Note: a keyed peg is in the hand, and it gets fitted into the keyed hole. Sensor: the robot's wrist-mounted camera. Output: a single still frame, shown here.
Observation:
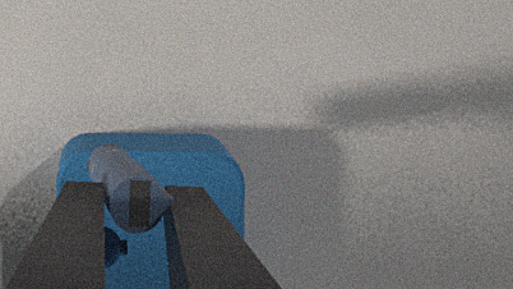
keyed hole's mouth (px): [99, 247]
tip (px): [109, 165]
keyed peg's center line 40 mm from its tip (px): [135, 203]
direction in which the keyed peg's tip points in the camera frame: [-0.10, 0.03, 0.99]
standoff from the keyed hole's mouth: 22 mm
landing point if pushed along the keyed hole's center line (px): [107, 145]
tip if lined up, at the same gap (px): [100, 279]
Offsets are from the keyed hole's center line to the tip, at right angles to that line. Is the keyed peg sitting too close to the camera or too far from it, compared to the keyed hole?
Too close
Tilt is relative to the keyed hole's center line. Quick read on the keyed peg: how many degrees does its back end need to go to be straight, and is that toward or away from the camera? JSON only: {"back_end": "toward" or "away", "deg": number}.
{"back_end": "away", "deg": 3.7}
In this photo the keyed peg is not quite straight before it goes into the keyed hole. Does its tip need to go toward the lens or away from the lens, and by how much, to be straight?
Toward the lens, 3.7°
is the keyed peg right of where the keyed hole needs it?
yes
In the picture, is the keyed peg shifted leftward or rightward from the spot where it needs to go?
It's shifted rightward.
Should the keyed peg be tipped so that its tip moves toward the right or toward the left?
Its tip should move toward the right.
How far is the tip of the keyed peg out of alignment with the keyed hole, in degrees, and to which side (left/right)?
5.8 degrees, left
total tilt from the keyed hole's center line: 6.9°
